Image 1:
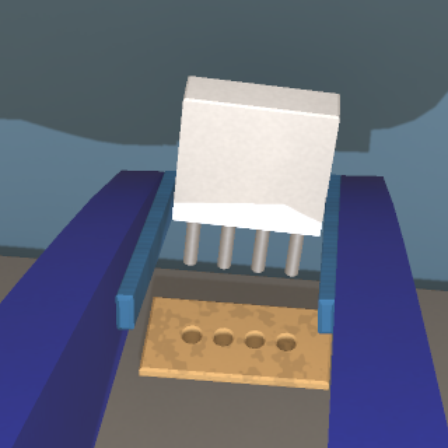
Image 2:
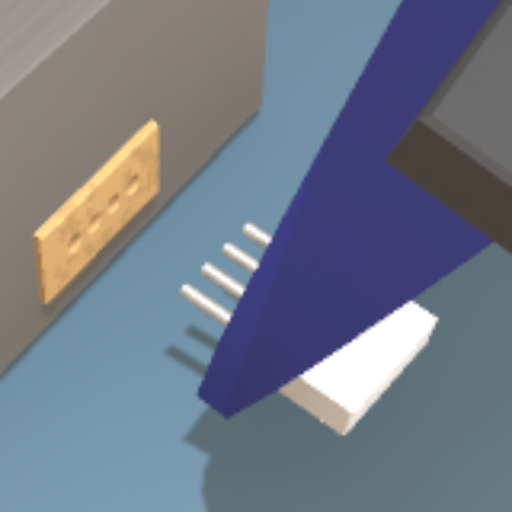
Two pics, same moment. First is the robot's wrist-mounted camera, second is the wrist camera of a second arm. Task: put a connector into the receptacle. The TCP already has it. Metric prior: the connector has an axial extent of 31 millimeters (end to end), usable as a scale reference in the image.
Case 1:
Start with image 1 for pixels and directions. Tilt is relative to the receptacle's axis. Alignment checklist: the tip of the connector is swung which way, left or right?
left

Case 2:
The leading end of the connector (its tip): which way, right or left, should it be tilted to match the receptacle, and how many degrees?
Right, 4°

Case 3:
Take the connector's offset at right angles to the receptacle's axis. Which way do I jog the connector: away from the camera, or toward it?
away

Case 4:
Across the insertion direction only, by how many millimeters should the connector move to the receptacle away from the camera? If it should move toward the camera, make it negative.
+2.4 mm

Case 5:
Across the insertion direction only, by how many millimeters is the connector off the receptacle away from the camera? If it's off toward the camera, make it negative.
-2.4 mm

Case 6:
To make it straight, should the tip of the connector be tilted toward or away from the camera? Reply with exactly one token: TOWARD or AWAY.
AWAY

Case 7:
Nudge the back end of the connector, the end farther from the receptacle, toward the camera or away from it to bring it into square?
Toward the camera

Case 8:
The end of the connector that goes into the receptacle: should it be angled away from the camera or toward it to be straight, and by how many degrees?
Away from the camera, 8°
